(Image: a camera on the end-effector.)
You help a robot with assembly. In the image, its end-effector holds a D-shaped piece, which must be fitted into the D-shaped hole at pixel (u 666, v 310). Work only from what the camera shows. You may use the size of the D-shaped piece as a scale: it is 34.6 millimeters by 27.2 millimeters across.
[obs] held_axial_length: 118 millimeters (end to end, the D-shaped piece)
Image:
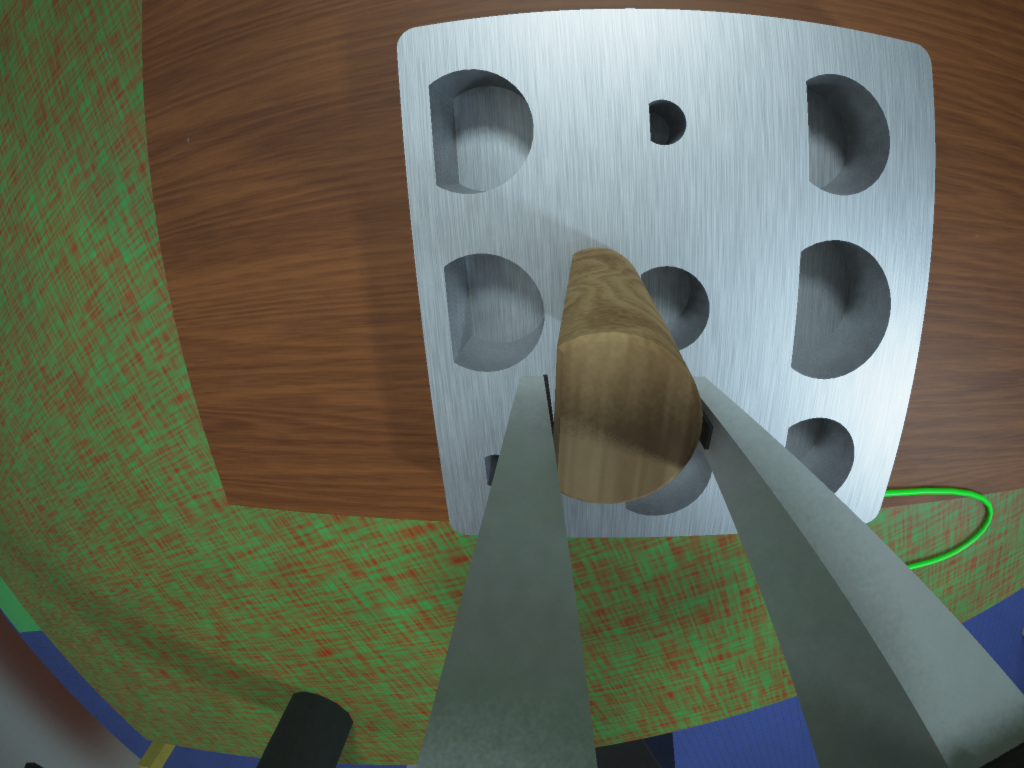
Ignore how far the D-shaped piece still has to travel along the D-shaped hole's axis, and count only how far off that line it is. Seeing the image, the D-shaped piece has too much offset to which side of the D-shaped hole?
The left
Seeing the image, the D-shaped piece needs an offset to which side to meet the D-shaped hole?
The right
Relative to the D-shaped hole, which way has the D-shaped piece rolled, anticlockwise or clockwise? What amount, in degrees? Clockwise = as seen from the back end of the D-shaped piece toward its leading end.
4° clockwise
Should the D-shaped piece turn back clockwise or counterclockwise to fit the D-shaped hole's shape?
counterclockwise
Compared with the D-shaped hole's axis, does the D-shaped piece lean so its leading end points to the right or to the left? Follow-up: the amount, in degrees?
0°
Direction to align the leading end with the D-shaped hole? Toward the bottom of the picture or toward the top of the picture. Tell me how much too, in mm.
6 mm down
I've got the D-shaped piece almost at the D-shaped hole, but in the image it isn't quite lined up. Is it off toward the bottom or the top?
top
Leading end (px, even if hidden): (597, 291)
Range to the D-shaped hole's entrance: 21.1 cm
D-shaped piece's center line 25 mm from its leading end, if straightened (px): (598, 306)
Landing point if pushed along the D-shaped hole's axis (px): (597, 291)
